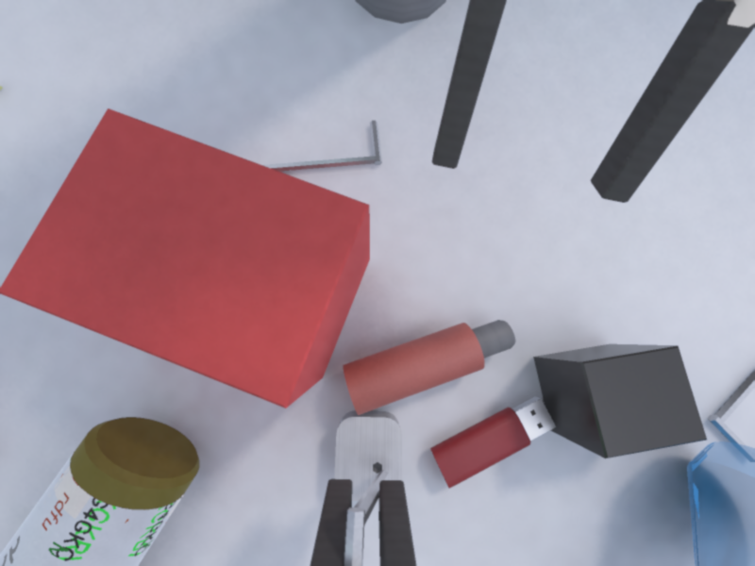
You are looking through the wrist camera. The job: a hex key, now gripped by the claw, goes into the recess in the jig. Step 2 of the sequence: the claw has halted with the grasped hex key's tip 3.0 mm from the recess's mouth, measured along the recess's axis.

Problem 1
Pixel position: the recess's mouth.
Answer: x=377, y=467
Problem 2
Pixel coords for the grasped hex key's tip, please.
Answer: x=383, y=475
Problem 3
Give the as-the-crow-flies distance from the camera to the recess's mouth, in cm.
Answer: 13.4 cm
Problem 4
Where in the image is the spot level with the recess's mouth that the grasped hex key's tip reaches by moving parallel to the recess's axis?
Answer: x=383, y=472
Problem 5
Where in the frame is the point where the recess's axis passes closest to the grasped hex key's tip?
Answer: x=377, y=471
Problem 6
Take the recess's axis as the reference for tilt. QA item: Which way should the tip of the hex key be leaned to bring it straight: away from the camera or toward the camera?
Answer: The tip should be leaned 13.6° toward the camera.
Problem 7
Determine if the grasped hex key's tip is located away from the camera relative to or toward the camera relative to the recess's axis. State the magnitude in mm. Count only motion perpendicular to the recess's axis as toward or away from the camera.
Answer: away, 2 mm
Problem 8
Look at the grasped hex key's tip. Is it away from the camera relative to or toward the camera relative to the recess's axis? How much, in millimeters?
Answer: away, 2 mm
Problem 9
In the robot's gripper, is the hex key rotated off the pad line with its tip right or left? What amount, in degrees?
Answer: right, 8.5°
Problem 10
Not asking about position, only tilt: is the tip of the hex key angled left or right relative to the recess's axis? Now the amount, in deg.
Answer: right, 7.1°
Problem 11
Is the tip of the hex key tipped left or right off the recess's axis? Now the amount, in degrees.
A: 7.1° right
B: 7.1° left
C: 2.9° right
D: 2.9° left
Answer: A
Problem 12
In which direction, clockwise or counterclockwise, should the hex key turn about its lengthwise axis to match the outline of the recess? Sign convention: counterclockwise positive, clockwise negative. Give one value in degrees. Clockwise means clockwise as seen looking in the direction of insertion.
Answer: 0.0
